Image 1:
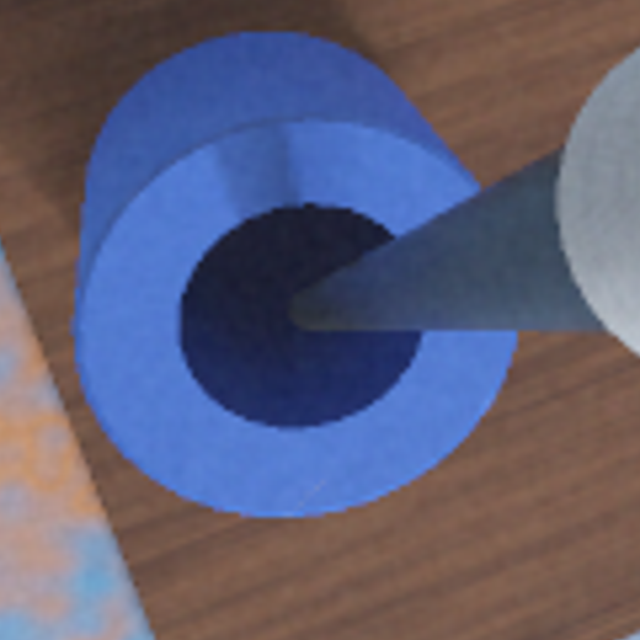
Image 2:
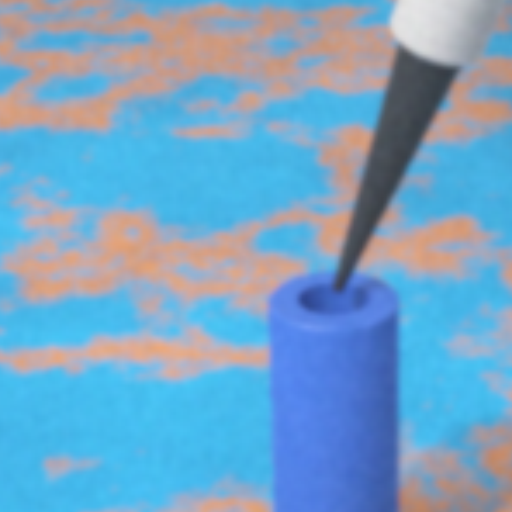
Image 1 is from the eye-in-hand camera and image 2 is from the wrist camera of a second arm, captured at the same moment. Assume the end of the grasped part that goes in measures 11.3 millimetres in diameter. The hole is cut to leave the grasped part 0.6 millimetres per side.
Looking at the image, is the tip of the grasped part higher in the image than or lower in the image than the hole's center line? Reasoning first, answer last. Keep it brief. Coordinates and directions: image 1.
Tip at (310, 309), hole at (304, 316)
Gap along the axis ≈ 1.8 mm
Pushed straight in, it lands at (309, 303)
Its miss has a component of 11.8 px up in the image
Scale that way ≈ 17.91 px/mm
Offset = 11.8 / 17.91 = 0.7 mm
So: higher
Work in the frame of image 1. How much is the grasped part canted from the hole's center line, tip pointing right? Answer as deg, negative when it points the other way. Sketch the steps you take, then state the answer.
Tip at (310, 309)
30 mm back along its center line: (532, 252)
If it were straight, that would be at (345, 411)
The difference has a component of 192.9 px right
At about 23.04 px/mm, that's 192.9 / 23.04 = 8.4 mm
Its rear end leans asin(8.4 / 30) = 16° that way, so its tip points left
So: -16
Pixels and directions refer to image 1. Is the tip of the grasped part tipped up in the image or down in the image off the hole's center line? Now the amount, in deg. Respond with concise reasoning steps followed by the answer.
Tip at (310, 309)
30 mm back along its center line: (532, 252)
If it were straight, that would be at (345, 411)
The difference has a component of 137.0 px up in the image
At about 21.04 px/mm, that's 137.0 / 21.04 = 6.5 mm
Its rear end leans asin(6.5 / 30) = 13° that way, so its tip points down in the image
So: 13° down
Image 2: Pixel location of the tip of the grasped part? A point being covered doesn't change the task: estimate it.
(337, 289)
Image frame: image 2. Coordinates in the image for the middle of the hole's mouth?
(333, 298)
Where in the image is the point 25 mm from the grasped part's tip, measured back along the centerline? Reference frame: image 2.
(383, 172)
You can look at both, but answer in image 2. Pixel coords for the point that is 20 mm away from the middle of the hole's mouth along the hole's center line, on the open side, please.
(332, 191)
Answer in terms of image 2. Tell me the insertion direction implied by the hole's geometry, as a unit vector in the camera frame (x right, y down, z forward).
[0.04, 0.91, 0.41]
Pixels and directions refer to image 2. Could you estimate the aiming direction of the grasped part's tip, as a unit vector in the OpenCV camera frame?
[-0.26, 0.79, 0.56]
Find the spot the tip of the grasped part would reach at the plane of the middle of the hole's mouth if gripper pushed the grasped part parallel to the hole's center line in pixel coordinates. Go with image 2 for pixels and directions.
(337, 298)
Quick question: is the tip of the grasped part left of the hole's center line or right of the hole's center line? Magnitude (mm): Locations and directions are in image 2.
0.7 mm right
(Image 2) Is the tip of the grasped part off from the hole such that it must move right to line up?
no
